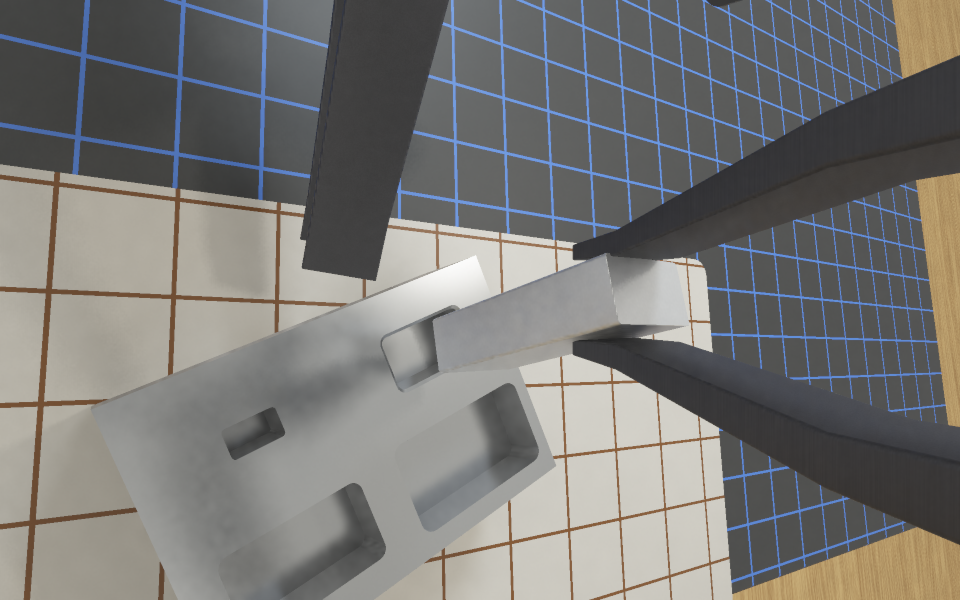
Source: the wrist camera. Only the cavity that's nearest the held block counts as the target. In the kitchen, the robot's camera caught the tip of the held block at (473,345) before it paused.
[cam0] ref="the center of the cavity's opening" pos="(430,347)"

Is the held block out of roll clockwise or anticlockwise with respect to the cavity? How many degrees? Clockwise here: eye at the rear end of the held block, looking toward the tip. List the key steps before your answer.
Across its tip, its midline runs from (469,319) to (477,371)
Matched to the cavity, that would run from (463,321) to (483,369)
So it's rolled about 21° clockwise
So: 21° clockwise
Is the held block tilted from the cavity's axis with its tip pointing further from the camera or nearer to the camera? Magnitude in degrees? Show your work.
Tip at (473,345)
50 mm back along its center line: (582,311)
If it were straight, that would be at (567,333)
The difference has a component of 20.5 px further from the camera
At about 2.57 px/mm, that's 20.5 / 2.57 = 8.0 mm
Its rear end leans asin(8.0 / 50) = 9° that way, so its tip points nearer to the camera
So: 9° nearer
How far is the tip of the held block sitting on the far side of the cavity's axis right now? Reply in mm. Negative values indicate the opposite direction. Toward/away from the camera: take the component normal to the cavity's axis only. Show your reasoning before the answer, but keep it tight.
Tip at (473,345), cavity at (430,347)
Gap along the axis ≈ 34.6 mm
Pushed straight in, it lands at (427,350)
Its miss has a component of 3.0 px nearer to the camera
Scale that way ≈ 2.18 px/mm
Offset = 3.0 / 2.18 = 1.4 mm
So: -1.4
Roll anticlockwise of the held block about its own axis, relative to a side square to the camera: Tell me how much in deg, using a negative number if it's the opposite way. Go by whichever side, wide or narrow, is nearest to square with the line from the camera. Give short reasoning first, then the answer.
Across its tip, its midline runs from (469,319) to (477,371)
Square to the camera, that would run from (465,320) to (481,370)
So it's rolled about 12° clockwise
So: -12
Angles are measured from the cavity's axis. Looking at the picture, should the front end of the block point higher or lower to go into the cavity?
higher
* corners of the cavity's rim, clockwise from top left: (381,340), (456,306), (475,353), (402,391)
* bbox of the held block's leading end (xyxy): [432, 318, 511, 373]
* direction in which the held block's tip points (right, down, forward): [-0.65, 0.25, 0.72]
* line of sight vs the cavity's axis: 28°
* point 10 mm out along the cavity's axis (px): (442,345)
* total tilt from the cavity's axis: 11°
